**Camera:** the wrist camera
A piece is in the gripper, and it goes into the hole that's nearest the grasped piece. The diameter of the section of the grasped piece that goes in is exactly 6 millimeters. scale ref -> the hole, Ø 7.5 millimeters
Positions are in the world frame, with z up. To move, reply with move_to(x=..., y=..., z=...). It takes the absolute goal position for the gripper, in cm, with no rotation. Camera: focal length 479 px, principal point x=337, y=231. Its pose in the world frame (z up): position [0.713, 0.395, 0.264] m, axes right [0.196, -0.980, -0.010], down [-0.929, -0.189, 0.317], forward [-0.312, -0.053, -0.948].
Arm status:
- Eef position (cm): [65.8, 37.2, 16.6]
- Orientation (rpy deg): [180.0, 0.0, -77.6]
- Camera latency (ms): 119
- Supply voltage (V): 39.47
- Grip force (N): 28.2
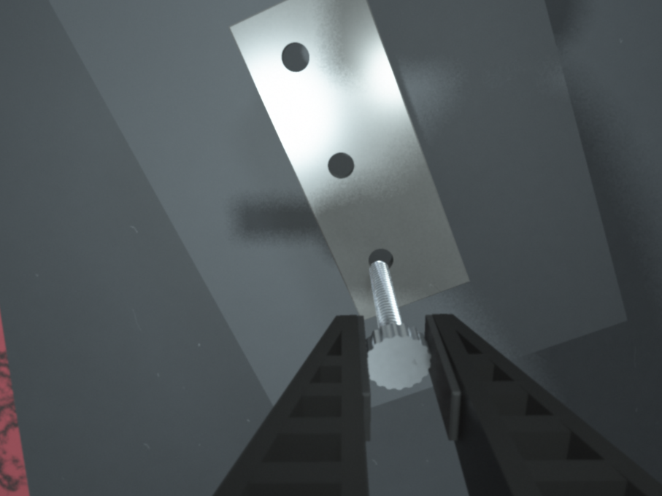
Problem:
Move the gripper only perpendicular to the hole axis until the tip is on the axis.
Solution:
move_to(x=66.0, y=37.2, z=16.6)
